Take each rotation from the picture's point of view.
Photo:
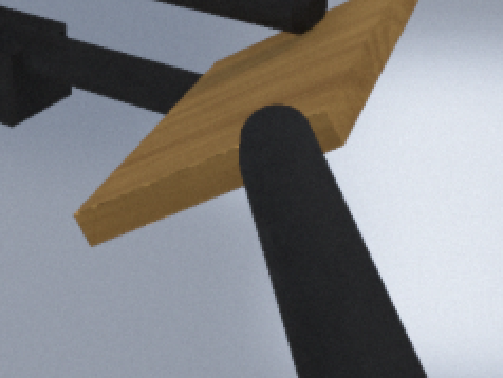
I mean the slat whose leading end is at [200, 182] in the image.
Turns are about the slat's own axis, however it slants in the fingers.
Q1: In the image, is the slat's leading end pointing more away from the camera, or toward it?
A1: toward
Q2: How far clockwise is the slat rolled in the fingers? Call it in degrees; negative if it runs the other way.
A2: -29
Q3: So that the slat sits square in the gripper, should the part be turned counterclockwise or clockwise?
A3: clockwise
